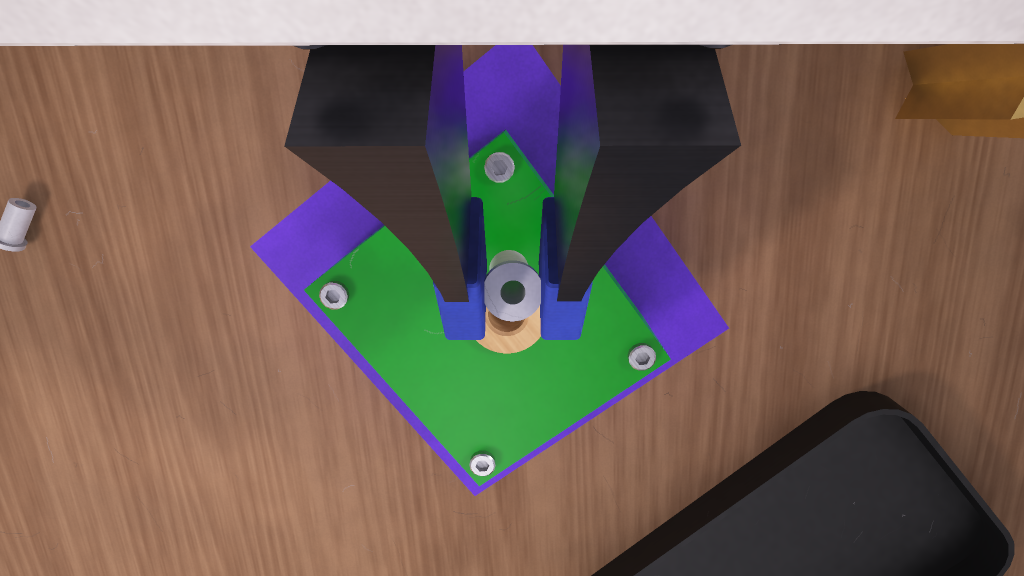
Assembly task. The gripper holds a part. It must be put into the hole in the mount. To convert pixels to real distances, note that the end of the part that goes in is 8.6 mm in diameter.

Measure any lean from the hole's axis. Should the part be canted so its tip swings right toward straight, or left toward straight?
Right

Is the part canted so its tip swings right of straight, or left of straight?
Left

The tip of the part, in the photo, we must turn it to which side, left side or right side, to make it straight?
right

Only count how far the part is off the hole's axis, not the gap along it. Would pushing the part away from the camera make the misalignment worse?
No

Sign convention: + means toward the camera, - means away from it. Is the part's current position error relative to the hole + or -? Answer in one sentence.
The error is +.

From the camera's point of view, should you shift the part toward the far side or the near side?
The far side
